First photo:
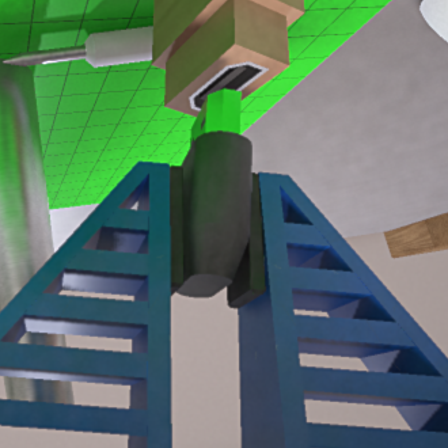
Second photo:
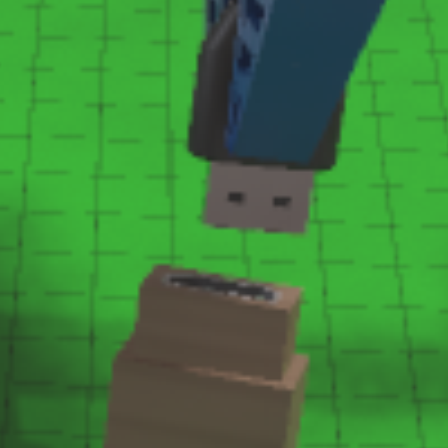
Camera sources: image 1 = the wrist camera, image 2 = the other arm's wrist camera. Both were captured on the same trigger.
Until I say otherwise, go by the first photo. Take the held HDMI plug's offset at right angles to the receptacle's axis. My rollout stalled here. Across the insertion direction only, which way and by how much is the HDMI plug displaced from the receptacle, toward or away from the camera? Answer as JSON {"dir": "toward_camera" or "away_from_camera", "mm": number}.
{"dir": "toward_camera", "mm": 4}

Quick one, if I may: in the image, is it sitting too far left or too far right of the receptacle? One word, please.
left

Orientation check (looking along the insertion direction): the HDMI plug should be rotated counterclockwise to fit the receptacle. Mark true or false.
False

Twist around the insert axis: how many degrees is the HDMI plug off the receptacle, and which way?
19.8°, counterclockwise

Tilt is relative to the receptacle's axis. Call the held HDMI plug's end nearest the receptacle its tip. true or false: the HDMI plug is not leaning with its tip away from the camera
false

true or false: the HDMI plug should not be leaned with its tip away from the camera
true

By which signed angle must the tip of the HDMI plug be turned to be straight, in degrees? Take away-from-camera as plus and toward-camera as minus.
-2.1°

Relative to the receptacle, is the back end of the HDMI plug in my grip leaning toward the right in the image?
No

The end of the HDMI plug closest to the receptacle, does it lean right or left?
It leans right.
